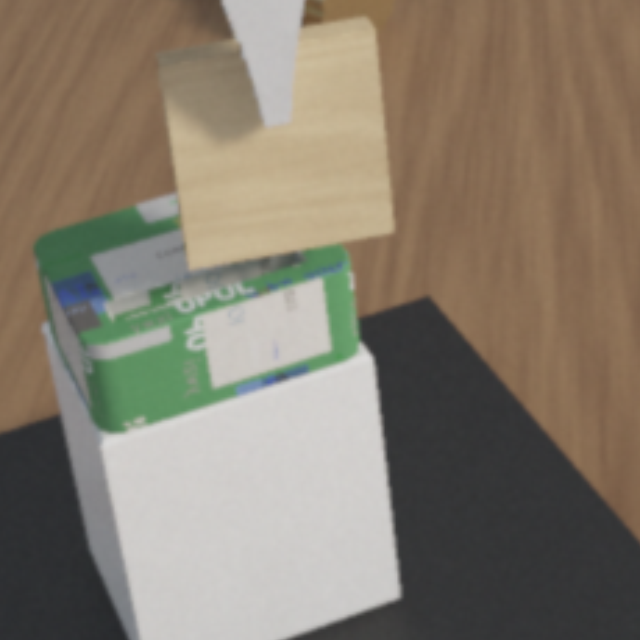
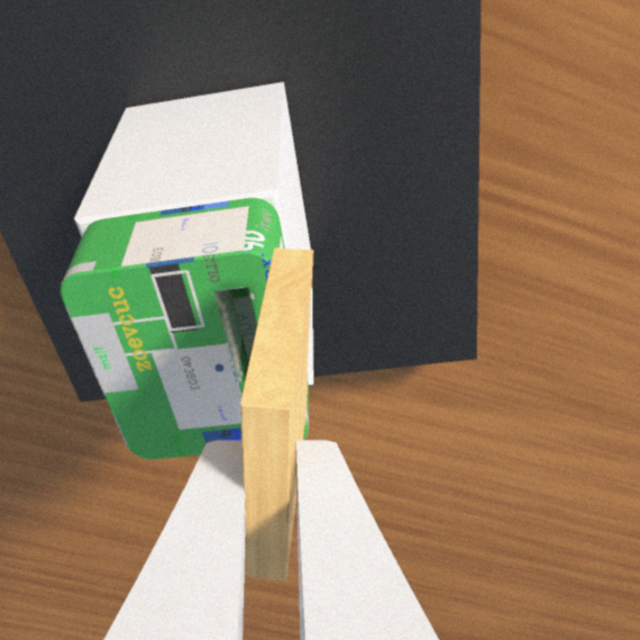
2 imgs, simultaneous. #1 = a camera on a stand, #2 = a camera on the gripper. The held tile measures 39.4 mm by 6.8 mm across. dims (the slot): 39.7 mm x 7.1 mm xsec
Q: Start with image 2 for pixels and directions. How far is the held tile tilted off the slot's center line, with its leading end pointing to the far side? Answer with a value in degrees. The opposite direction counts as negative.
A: 1.2
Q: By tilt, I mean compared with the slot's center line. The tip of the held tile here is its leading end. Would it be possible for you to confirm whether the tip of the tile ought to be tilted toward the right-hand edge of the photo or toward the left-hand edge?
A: It ought to be tilted toward the left-hand edge.
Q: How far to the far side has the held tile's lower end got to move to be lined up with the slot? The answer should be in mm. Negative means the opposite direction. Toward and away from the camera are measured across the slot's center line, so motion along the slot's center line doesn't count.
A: 16.6
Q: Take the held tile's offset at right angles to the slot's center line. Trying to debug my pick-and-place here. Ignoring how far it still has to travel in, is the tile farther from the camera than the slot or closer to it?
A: Closer
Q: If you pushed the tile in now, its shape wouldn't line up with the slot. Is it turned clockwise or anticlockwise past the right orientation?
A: It's turned clockwise past it.
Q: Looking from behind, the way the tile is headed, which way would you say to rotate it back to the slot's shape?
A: Counterclockwise.
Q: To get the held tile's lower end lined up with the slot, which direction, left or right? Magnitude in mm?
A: 8.4 mm left
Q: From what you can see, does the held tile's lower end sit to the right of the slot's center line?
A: yes
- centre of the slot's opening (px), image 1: (205, 281)
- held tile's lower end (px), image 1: (289, 243)
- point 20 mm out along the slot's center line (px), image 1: (191, 194)
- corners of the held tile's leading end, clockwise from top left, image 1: (184, 253), (385, 217), (394, 233), (189, 270)
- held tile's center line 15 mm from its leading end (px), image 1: (280, 172)
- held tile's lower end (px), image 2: (291, 337)
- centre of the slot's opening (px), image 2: (249, 364)
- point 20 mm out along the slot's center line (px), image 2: (243, 429)
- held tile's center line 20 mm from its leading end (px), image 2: (281, 406)
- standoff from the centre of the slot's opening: 10.6 mm
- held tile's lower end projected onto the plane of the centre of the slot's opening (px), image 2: (292, 304)
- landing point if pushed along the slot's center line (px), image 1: (295, 289)
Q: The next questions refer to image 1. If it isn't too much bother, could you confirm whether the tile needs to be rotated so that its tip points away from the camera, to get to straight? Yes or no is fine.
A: Yes
